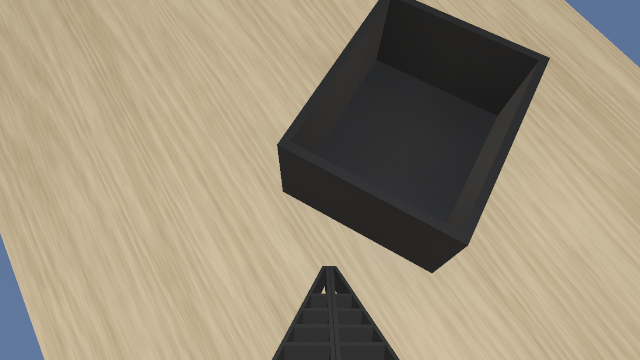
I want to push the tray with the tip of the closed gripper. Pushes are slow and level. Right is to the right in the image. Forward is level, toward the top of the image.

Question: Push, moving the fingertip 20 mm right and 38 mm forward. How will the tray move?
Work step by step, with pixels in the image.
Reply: The push goes from (329, 275) to (370, 196).
In the image, it goes mostly up.
The center of mass is at (406, 134). Projected to the push's height, it's at (404, 138).
The push's line passes through the center of mass.
Pushing up, through the center of mass, slides it with almost no turn.
Answer: It slides along with almost no turn.
